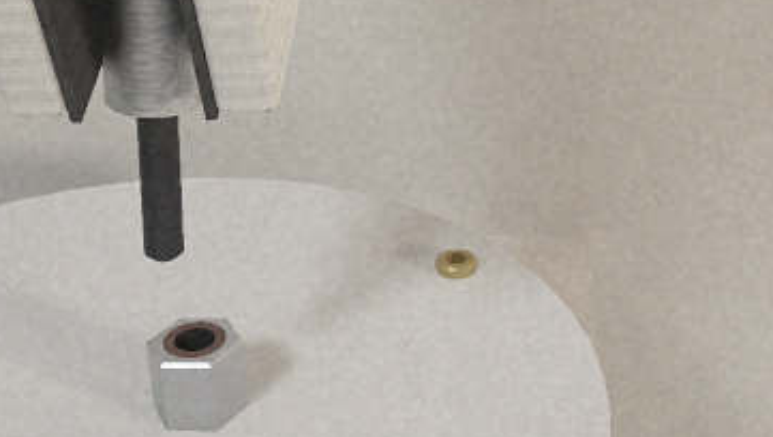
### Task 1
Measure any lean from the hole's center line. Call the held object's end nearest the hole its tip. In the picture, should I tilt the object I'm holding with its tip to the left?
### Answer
No

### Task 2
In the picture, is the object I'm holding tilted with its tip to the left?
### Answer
Yes

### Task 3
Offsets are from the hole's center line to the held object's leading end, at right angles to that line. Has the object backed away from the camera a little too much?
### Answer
No

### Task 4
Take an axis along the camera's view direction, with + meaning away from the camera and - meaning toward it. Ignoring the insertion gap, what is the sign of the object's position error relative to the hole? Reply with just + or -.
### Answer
-

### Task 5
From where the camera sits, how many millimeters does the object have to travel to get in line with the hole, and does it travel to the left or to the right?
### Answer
2.2 mm, to the right

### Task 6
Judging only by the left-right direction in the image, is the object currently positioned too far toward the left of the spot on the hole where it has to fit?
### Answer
Yes

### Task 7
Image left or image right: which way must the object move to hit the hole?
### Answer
Image right
